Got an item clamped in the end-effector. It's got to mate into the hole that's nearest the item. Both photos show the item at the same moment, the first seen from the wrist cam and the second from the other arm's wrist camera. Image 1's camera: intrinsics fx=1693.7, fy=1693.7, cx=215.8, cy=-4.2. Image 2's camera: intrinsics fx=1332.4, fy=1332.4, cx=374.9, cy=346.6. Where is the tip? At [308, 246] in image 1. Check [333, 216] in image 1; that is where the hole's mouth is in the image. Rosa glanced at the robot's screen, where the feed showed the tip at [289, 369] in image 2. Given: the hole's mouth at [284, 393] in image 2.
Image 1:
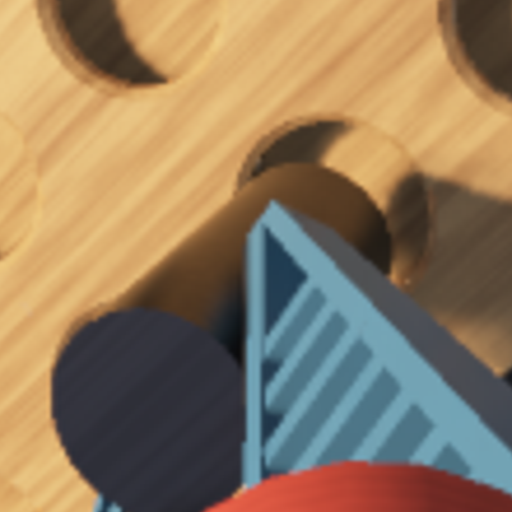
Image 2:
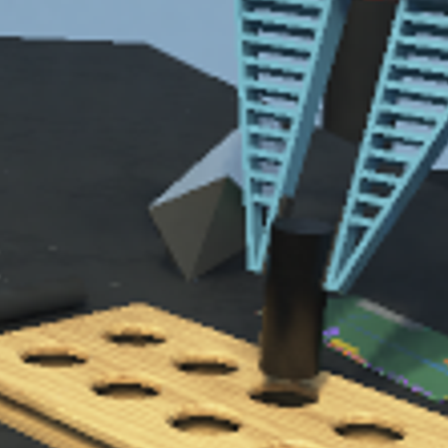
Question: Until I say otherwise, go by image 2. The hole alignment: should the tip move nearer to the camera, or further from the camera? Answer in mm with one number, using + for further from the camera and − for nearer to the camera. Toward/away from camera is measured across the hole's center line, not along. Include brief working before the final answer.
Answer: Image 2: tip at [289, 369], hole at [284, 393]
Image 1: tip at [308, 246], hole at [333, 216]
Let g be the gap along the axis, d the offset away from image 2's camera, and s the offset to the right in image 2
s ≈ 0.8 mm
In image 2 it looks 6.2 mm out along the axis: 0.93 g + 0.36 d = 6.2
In image 1 it looks 0.2 mm across the axis (right is positive): 0.8 d + 0.6 s = 0.2
Solving: g = 6.8 mm, d = -0.3 mm
So: 0.3

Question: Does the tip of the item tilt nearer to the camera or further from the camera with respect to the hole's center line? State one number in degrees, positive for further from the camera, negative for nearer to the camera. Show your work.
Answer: If it were straight, the item would be seen about 70° from end-on
It's seen about 70° from end-on
Its rear end leans 70 - 70 = 0°
So: 0

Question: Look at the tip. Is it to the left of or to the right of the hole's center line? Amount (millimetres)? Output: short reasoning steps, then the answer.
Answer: Tip at [289, 369], hole at [284, 393]
Gap along the axis ≈ 6.8 mm
Pushed straight in, it lands at [287, 393]
Its miss has a component of 3.2 px to the right
Scale that way ≈ 3.86 px/mm
Offset = 3.2 / 3.86 = 0.8 mm
So: 0.8 mm right
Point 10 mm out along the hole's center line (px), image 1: [302, 249]
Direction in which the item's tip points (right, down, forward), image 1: [0.34, -0.17, 0.93]
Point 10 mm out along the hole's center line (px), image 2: [287, 356]
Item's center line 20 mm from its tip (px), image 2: [295, 295]
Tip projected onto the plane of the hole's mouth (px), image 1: [328, 224]
